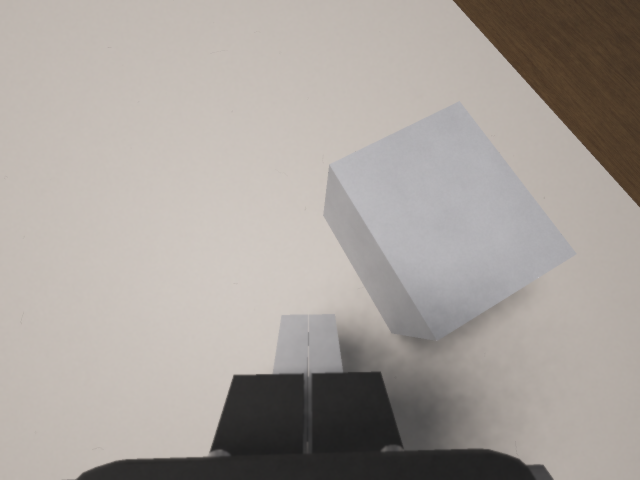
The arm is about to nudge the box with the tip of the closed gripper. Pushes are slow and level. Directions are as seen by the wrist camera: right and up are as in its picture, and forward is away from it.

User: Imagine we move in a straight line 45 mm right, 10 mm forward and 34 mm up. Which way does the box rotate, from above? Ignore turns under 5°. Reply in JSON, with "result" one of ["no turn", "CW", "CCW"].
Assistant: {"result": "no turn"}
